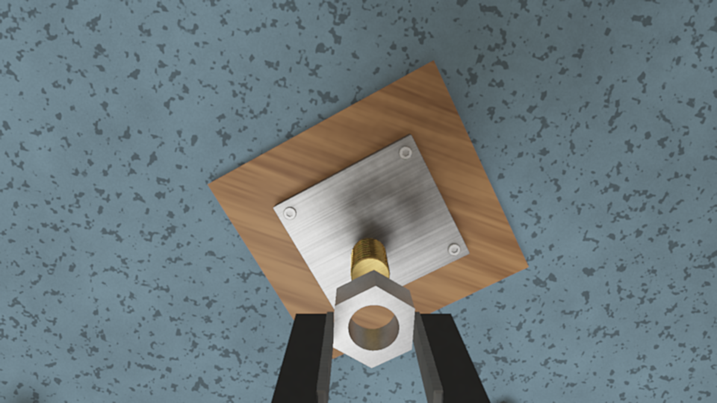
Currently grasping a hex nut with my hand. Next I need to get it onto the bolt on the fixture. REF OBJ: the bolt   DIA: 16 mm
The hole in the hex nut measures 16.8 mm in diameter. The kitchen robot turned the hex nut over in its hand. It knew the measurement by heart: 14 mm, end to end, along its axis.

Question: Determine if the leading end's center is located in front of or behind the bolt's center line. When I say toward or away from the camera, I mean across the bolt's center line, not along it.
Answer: behind
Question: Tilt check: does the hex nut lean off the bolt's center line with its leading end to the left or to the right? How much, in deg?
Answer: 0°
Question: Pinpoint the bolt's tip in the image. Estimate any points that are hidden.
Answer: (370, 276)
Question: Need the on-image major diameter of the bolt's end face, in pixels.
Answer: 37 px
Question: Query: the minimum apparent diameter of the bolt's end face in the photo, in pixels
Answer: 34 px
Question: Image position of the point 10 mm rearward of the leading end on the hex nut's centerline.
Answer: (373, 322)
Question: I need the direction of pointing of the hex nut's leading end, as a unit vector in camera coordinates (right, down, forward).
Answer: [0.00, -0.26, 0.97]
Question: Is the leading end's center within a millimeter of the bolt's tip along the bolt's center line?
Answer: no
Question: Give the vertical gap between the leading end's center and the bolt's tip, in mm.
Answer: 17 mm
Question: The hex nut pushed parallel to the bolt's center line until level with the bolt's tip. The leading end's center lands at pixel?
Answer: (370, 286)
